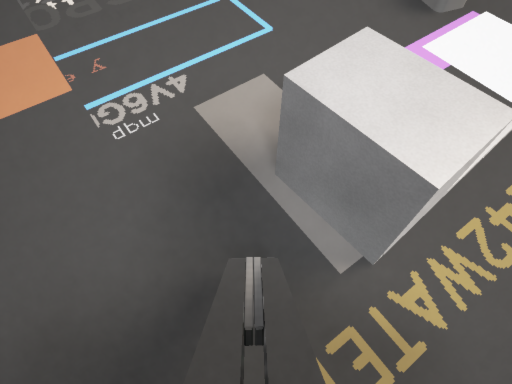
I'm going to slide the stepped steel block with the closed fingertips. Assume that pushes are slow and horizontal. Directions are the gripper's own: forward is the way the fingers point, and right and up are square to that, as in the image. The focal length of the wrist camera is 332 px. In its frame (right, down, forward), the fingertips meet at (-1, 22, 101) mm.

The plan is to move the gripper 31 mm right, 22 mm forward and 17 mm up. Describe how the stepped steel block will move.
It slides along with almost no turn.

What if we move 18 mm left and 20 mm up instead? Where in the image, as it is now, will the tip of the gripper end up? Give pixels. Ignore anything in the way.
(189, 204)

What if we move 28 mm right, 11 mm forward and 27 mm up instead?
(342, 167)
